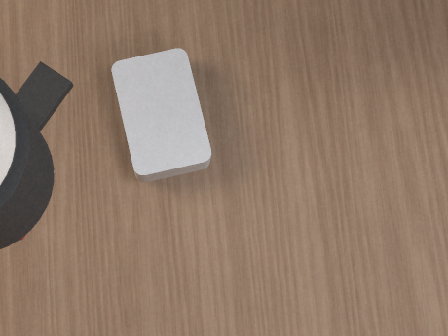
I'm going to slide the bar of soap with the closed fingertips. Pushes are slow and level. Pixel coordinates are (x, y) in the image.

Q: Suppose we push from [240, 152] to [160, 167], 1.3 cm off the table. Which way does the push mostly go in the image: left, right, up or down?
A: left

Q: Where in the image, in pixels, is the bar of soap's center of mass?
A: [161, 115]

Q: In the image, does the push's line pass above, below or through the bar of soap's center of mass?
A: Below it

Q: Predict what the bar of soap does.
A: It slides, and turns clockwise by about 40° (seen from above).
